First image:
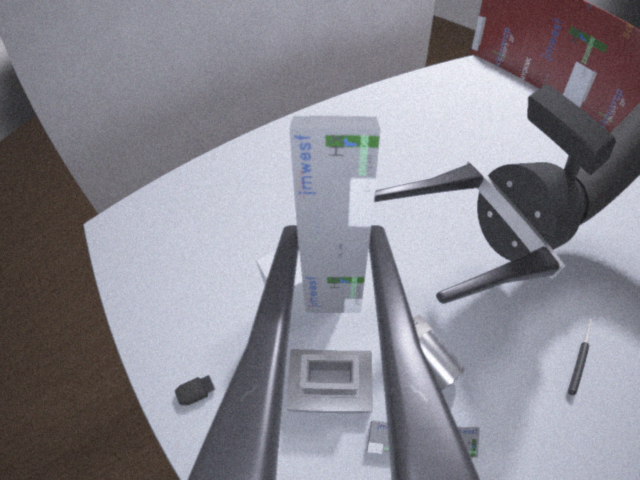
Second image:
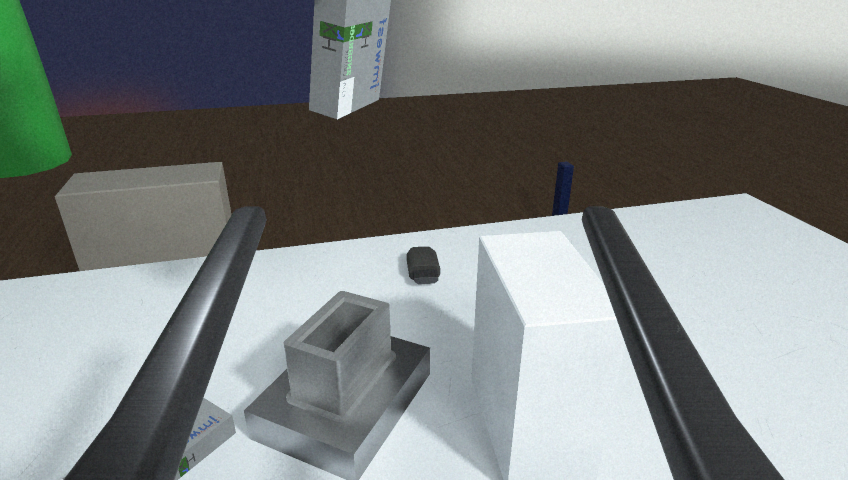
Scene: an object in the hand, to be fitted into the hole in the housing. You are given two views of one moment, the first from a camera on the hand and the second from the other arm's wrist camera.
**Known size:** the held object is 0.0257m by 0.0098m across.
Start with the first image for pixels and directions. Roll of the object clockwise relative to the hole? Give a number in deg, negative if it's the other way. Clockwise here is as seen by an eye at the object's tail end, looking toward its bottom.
-1

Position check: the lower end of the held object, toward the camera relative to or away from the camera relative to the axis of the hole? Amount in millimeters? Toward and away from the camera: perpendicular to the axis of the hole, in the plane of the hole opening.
away, 11.0 mm

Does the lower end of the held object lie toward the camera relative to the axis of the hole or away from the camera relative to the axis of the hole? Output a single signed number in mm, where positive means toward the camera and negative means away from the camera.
-11.0

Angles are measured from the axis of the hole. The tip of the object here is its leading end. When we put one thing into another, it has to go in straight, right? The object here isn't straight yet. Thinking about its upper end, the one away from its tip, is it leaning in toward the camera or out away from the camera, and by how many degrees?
Out away from the camera, 10 degrees.

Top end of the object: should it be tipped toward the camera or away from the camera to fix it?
toward
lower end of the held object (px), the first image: (333, 304)
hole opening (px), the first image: (329, 371)
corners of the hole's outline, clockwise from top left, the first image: (308, 361), (351, 362), (351, 381), (307, 380)
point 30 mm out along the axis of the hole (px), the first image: (329, 360)
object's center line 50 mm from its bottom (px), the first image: (333, 223)
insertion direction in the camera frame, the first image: [0.00, 0.59, 0.81]
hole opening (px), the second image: (339, 322)
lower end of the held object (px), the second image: (345, 104)
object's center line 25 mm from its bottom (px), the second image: (353, 20)
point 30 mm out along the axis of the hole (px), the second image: (333, 256)
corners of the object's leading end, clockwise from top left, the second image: (308, 110), (353, 91), (378, 99), (337, 119)
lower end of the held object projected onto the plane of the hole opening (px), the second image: (360, 333)
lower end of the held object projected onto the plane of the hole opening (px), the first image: (333, 356)

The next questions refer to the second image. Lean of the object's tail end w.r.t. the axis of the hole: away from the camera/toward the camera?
toward

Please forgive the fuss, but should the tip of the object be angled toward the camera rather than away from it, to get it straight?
Yes
